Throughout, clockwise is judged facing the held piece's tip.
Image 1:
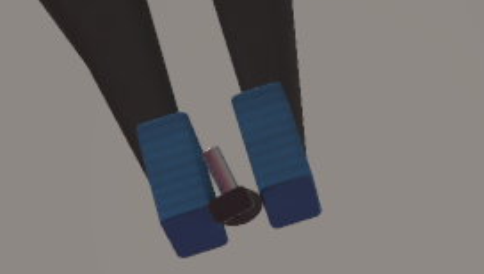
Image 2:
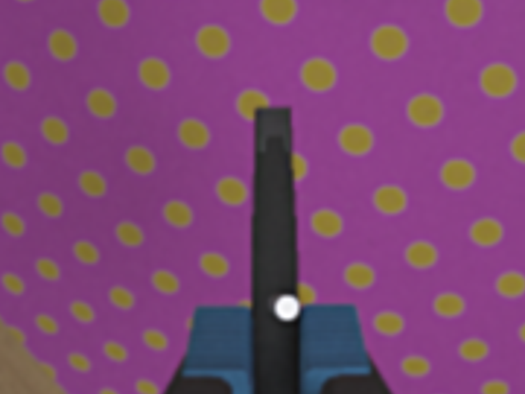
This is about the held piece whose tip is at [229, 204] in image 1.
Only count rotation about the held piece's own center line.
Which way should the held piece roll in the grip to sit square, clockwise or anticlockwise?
clockwise

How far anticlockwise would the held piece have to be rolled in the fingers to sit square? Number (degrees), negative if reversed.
-10
